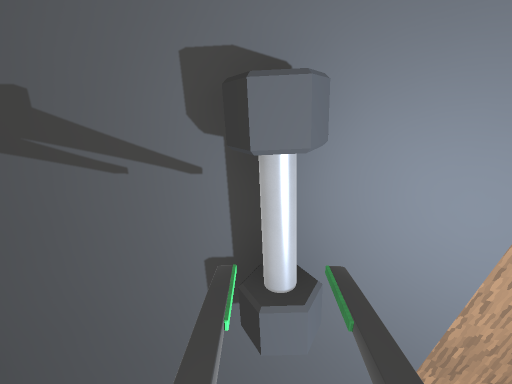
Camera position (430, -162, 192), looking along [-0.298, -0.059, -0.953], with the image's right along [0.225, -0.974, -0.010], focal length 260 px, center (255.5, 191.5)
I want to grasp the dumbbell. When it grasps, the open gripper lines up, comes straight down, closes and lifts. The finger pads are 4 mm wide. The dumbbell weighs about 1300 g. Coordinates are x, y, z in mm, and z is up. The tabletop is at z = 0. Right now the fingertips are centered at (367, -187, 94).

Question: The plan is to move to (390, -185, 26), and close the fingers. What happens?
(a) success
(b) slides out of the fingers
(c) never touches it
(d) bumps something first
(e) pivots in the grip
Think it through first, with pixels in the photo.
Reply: Open fingertips: (249, 178) and (308, 178)
Their height above the table: 26 mm
Way in: clear.
The fingers overlap it by 13 mm from their tips.
Width at the pads: 23 mm
Once gripped, the pads press on it head-on.
Weight: about 1300 g
Center of mass: (278, 220), 30 mm horizontally from the middle of where it's gripped
That's more twist than the pads can resist.
Answer: e

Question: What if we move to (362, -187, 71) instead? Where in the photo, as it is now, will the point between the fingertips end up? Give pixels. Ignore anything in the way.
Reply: (275, 251)

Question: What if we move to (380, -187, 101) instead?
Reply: (290, 252)

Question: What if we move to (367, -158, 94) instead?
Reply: (216, 255)

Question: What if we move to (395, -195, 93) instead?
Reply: (317, 215)
